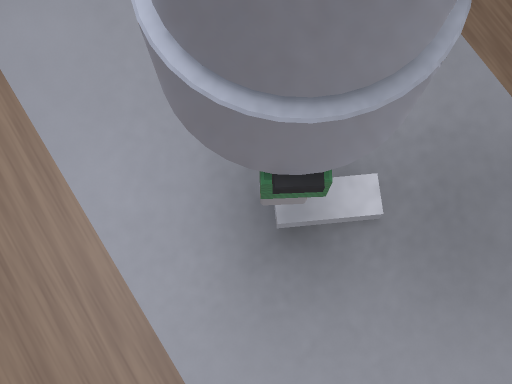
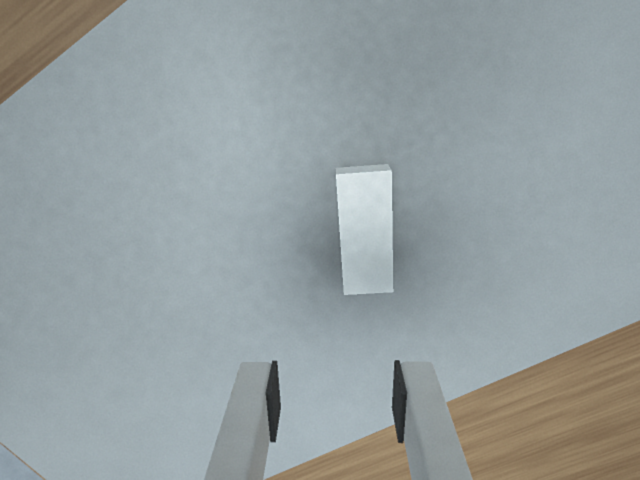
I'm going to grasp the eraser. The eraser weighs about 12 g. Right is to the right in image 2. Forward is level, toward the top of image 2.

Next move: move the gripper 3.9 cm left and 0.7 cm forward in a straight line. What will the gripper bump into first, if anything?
Nothing
